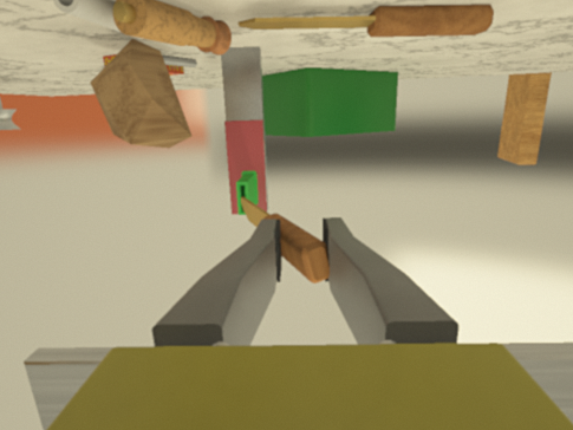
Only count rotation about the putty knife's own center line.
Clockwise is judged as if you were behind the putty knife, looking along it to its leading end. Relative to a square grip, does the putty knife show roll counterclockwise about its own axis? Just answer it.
yes
